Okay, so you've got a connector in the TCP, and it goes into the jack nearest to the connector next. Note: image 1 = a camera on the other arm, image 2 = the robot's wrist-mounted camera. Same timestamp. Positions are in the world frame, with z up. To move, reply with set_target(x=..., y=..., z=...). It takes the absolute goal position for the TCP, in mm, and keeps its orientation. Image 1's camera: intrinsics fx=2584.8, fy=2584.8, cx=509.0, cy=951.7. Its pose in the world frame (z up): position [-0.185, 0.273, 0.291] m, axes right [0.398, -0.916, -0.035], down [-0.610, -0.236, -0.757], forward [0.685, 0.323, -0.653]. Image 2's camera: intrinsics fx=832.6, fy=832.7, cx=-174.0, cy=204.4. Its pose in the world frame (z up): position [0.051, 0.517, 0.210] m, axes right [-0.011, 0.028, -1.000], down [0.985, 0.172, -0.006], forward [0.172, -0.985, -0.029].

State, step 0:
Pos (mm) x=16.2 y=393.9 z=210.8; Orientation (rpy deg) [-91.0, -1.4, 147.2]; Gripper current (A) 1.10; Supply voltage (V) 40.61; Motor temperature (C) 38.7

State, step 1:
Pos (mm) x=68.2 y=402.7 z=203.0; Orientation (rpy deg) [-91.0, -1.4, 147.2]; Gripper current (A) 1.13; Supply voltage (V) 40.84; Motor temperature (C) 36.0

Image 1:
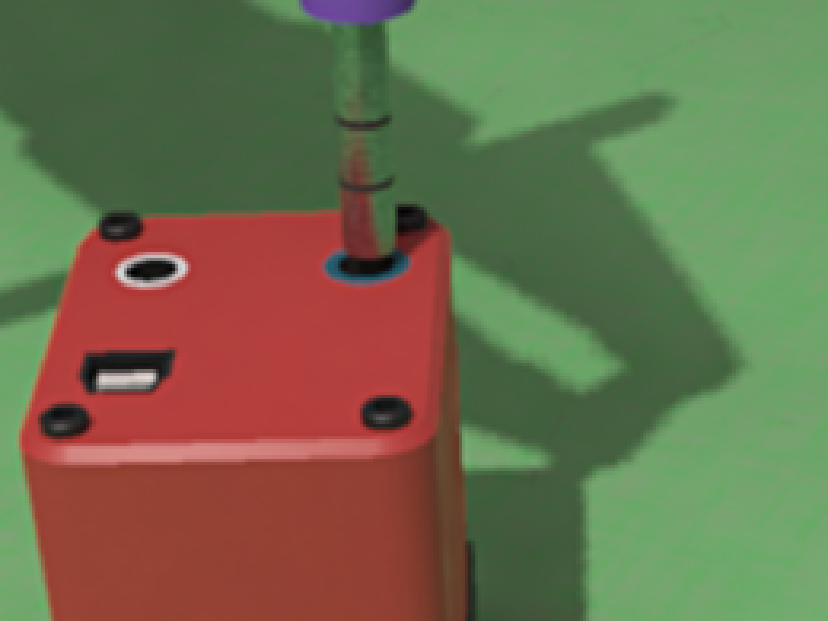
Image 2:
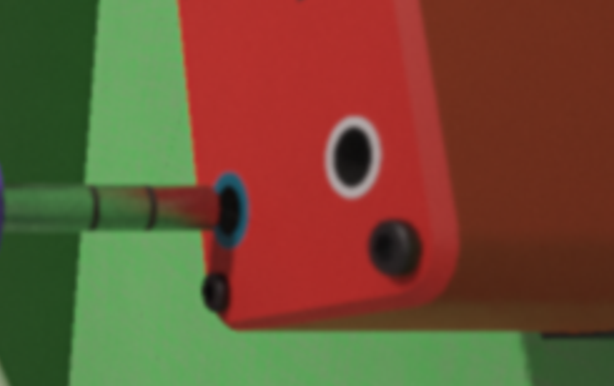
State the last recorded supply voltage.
40.84 V
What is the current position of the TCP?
x=68.2 y=402.7 z=203.0
